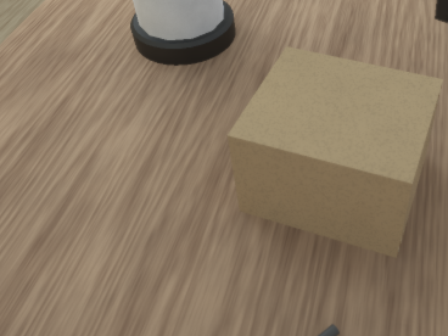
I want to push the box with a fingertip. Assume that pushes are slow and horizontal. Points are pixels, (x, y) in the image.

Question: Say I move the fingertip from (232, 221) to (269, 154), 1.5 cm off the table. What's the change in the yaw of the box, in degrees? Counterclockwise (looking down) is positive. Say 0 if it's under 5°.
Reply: -29
